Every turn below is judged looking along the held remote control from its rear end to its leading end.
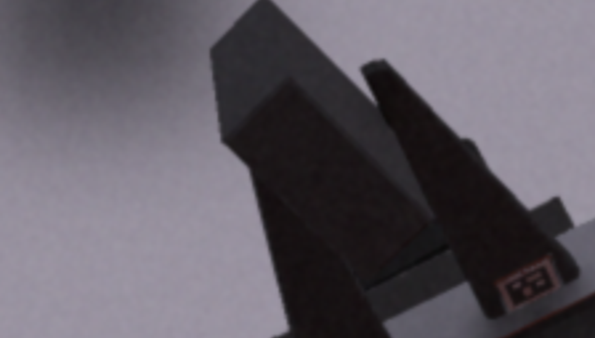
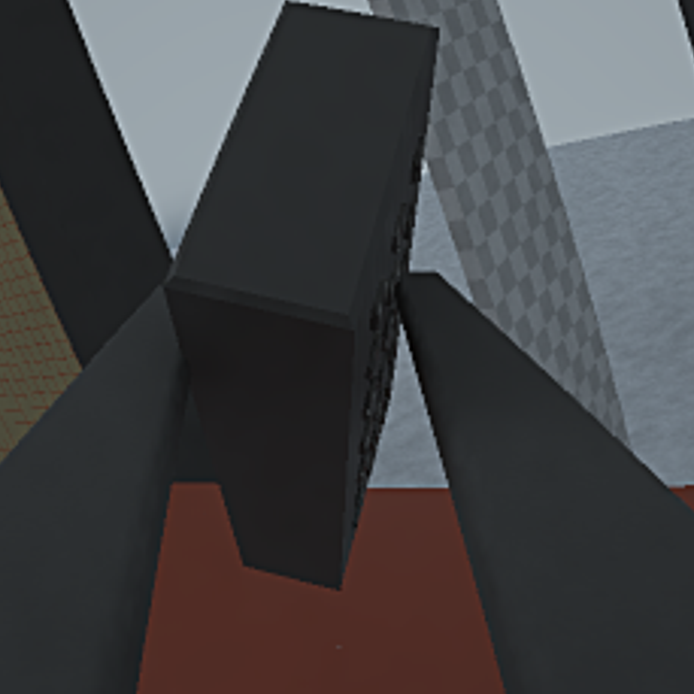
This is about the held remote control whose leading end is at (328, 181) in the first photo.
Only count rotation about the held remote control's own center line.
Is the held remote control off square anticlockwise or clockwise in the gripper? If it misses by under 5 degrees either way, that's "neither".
Clockwise
